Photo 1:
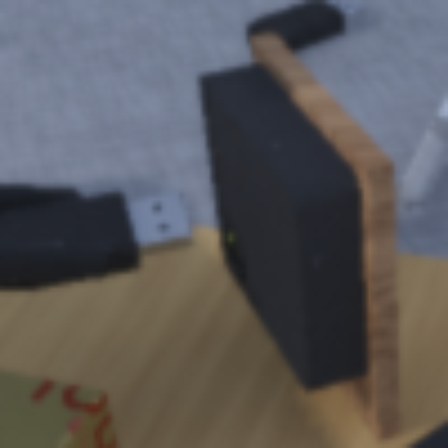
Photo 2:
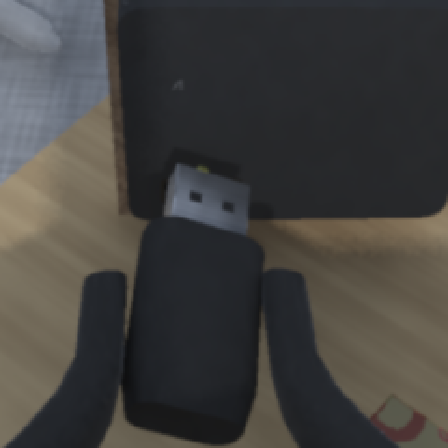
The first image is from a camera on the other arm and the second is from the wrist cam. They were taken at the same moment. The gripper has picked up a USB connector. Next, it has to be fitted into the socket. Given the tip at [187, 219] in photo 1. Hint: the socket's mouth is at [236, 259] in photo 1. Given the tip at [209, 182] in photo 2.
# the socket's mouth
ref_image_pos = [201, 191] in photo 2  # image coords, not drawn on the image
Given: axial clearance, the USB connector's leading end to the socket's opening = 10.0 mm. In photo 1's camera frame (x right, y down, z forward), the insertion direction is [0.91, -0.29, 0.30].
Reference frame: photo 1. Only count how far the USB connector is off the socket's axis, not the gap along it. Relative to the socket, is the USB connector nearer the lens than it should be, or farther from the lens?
Nearer
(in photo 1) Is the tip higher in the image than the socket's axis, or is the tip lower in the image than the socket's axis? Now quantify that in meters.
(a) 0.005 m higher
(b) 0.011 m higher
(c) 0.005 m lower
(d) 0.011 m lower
b
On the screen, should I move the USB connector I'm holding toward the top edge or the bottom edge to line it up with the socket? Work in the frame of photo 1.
bottom
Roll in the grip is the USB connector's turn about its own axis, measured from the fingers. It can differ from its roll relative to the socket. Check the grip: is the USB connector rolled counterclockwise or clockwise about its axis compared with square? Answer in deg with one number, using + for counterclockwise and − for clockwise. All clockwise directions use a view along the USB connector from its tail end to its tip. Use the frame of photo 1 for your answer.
-20
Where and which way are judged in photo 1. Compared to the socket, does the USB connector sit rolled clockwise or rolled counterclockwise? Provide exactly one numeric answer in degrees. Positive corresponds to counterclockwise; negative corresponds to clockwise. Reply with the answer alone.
-20
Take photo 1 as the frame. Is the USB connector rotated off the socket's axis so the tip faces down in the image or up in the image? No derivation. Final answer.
Down
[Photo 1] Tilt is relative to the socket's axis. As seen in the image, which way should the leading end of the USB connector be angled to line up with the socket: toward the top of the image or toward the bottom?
top
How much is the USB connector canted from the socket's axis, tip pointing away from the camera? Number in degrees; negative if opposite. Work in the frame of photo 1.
-5
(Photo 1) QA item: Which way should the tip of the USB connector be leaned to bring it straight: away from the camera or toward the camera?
The tip should be leaned 5° away from the camera.
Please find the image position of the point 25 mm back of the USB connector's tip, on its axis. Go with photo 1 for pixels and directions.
[71, 241]
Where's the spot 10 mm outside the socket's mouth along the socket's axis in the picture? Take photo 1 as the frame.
[194, 271]
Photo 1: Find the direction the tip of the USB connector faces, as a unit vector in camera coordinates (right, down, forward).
[0.95, -0.23, 0.23]
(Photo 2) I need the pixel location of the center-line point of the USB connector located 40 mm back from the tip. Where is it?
[185, 410]
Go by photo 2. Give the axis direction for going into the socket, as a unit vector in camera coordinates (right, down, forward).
[0.00, -0.75, 0.66]
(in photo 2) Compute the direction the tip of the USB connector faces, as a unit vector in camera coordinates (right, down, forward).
[0.10, -0.74, 0.66]
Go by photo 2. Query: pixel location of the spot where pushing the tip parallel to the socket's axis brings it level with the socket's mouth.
[207, 135]
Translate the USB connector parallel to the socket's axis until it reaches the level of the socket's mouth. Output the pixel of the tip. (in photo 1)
[230, 208]
